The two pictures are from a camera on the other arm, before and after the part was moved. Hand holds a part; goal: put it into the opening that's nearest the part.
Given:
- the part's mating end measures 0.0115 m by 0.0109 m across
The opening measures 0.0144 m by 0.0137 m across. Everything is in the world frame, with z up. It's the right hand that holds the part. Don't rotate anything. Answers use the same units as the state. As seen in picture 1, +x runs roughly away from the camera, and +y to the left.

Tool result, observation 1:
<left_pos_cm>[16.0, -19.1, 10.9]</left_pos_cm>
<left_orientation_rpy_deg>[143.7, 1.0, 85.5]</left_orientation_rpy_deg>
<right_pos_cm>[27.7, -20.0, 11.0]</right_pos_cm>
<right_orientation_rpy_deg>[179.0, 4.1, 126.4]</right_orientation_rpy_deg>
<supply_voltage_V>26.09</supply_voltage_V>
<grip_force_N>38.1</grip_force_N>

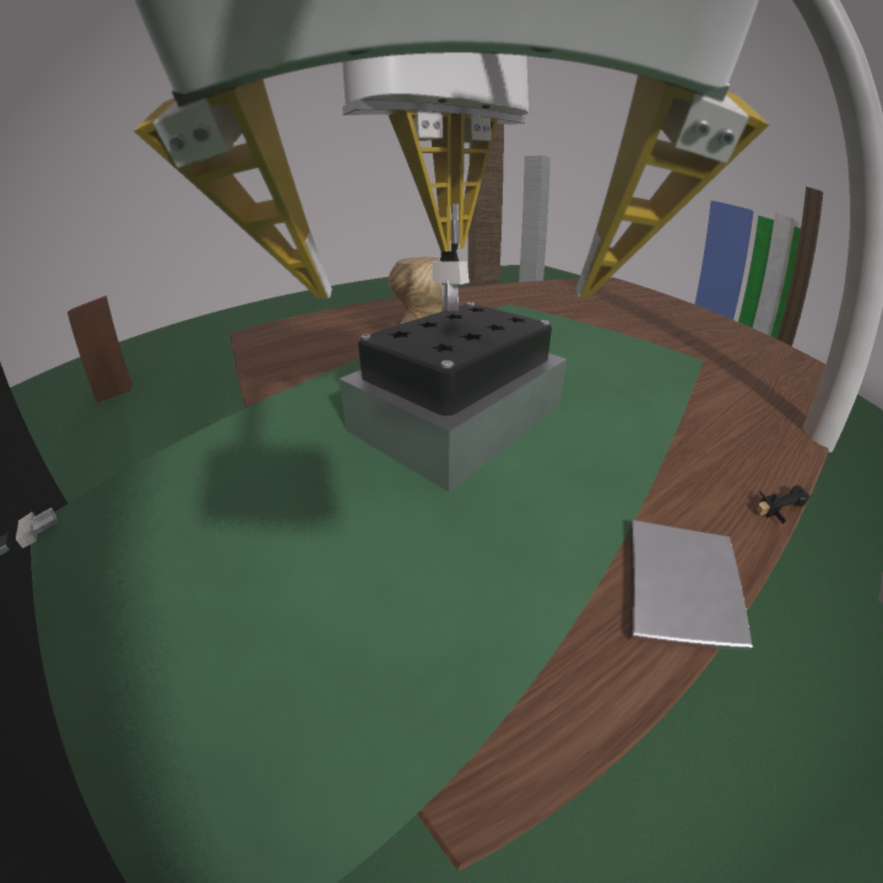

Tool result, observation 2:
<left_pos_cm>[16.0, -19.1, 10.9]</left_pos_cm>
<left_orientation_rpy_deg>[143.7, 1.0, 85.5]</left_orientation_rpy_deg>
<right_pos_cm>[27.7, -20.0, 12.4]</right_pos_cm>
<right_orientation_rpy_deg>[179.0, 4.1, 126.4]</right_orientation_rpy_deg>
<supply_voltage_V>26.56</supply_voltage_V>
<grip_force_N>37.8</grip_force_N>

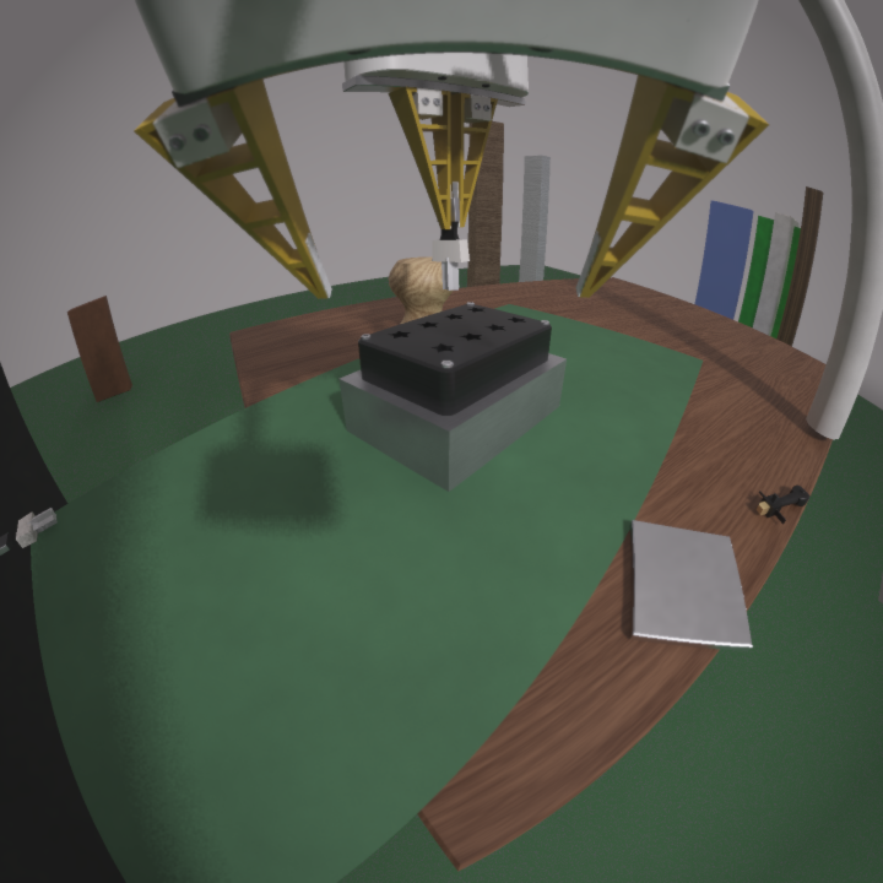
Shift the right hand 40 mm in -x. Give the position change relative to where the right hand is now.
[-4.0, 0.0, 0.0]
